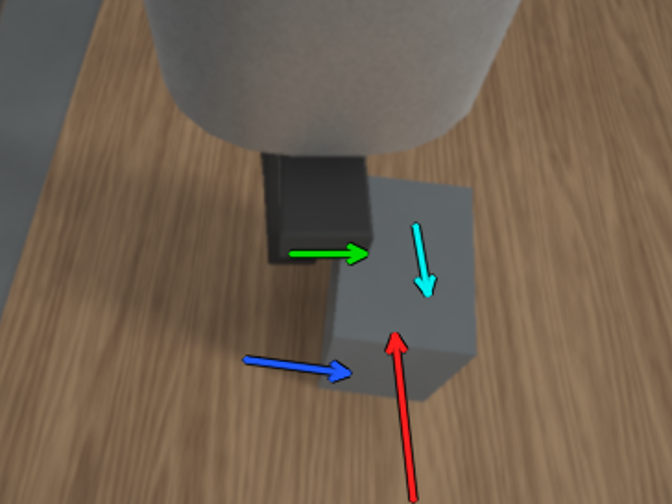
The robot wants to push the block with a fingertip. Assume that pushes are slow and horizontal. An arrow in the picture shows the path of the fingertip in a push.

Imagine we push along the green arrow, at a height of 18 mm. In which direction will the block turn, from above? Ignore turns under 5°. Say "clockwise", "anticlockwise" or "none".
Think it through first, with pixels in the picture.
The push goes from (291, 253) to (364, 253).
In the picture, it goes mostly right.
The center of mass is at (389, 295). Projected to the push's height, it's at (383, 306).
The push's line passes above the center of mass.
Pushing right, above the center of mass, turns it clockwise.
Answer: clockwise
